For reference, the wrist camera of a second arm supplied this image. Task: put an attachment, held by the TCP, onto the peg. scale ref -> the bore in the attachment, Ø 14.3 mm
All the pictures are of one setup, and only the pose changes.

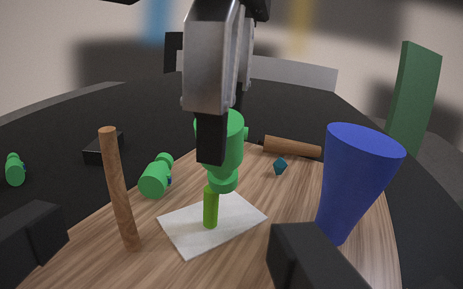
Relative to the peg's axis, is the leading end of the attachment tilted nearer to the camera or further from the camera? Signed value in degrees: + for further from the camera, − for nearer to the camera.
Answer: 19
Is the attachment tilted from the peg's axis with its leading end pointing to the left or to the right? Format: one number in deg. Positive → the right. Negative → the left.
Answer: 6
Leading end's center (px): x=223, y=182
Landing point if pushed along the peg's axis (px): x=222, y=188

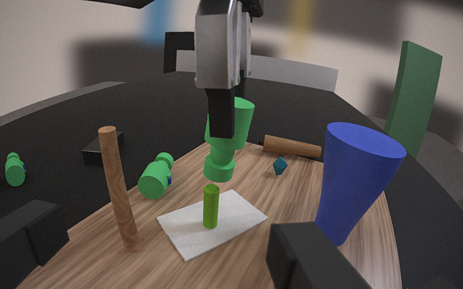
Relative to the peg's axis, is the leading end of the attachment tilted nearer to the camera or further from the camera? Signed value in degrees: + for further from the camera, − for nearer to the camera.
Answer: 2
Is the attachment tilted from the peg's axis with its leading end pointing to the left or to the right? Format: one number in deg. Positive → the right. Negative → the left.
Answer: -7
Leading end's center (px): x=217, y=174
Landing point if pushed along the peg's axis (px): x=216, y=185

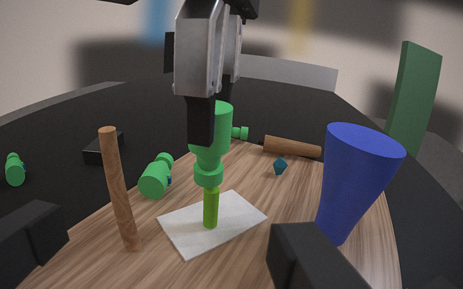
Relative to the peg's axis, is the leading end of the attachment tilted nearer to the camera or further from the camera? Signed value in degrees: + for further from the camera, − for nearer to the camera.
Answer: 5
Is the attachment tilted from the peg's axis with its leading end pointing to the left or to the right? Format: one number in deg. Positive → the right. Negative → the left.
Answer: 1
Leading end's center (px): x=208, y=178
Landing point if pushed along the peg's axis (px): x=208, y=186
